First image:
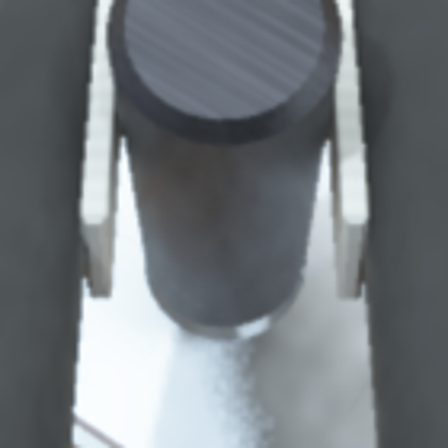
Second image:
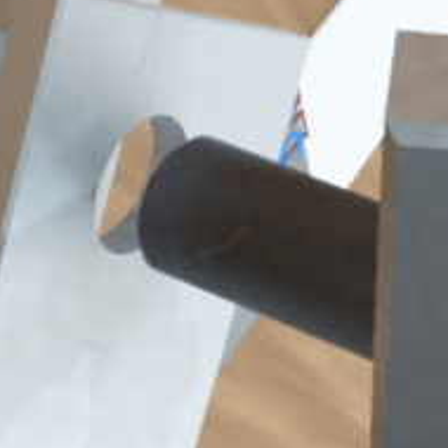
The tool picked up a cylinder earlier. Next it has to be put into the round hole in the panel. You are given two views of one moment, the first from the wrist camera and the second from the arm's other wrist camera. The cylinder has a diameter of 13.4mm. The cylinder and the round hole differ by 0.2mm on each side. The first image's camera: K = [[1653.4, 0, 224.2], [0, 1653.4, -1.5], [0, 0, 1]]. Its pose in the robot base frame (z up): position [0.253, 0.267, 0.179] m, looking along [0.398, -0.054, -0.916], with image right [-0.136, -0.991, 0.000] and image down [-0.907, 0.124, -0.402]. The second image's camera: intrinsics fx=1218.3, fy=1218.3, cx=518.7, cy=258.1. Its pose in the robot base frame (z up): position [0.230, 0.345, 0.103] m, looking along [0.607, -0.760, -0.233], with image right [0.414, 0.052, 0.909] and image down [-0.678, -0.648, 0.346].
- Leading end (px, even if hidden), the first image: (224, 250)
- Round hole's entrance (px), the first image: (224, 258)
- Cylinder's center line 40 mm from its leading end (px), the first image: (224, 80)
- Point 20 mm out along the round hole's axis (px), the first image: (224, 188)
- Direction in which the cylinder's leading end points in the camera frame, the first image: [0.00, 0.40, 0.92]
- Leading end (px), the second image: (175, 199)
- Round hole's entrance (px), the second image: (143, 185)
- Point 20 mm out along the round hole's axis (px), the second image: (330, 259)
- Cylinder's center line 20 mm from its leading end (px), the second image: (364, 276)
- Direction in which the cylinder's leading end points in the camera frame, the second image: [-0.91, -0.35, 0.24]
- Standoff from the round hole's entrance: 3.7 mm
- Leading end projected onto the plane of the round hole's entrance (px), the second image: (142, 186)
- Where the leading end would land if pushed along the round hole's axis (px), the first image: (224, 261)
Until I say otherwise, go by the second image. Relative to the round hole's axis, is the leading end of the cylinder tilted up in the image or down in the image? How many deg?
Up, 0.3 degrees
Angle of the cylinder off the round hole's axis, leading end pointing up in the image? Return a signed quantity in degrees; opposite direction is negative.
0.3
